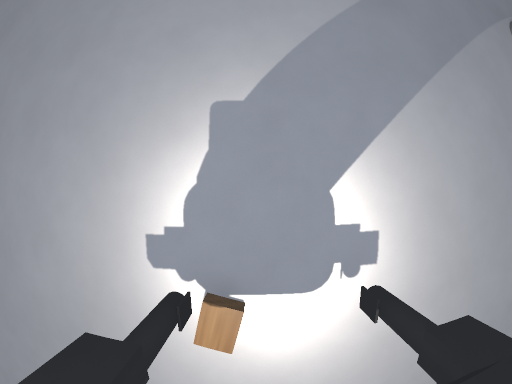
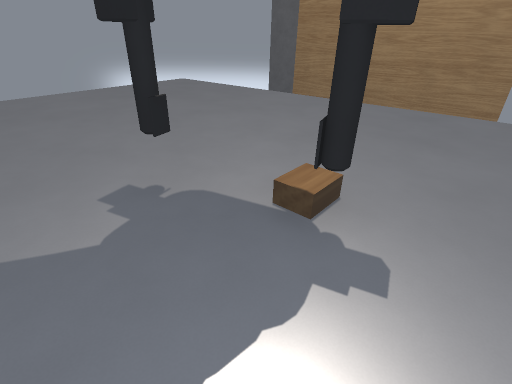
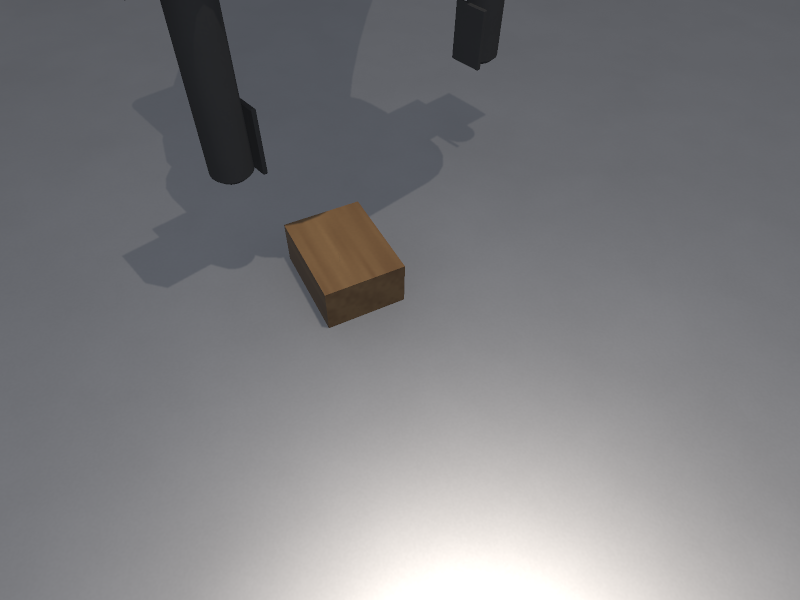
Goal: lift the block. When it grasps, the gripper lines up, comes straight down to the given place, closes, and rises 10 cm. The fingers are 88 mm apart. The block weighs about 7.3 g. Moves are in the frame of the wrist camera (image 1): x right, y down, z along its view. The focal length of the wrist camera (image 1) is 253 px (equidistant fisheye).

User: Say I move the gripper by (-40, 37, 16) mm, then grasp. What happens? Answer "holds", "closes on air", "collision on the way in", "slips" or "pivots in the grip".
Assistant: closes on air

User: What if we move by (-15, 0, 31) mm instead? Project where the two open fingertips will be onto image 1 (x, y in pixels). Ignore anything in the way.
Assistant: (180, 280) and (319, 280)

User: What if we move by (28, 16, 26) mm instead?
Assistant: (247, 309) and (380, 298)

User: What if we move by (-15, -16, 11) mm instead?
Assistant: (168, 265) and (329, 264)

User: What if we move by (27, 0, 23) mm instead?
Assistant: (245, 287) and (384, 278)
